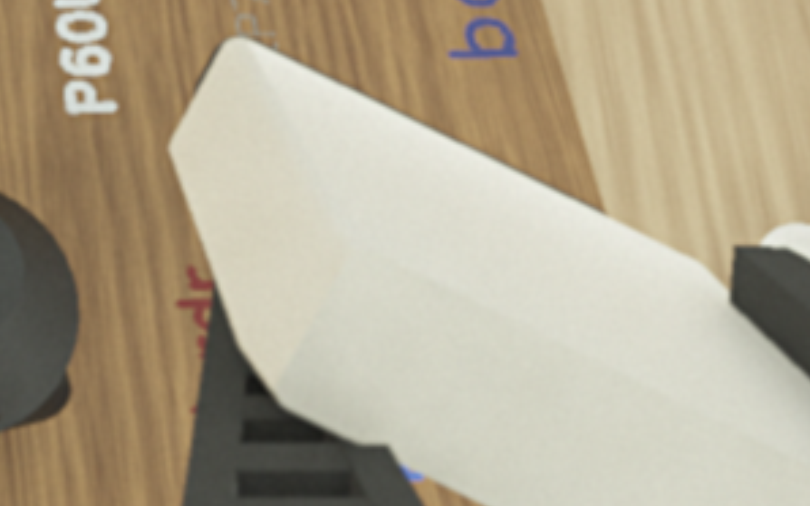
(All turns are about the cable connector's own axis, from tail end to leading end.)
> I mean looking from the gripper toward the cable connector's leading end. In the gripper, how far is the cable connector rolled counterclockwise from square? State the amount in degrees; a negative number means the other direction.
-26.2
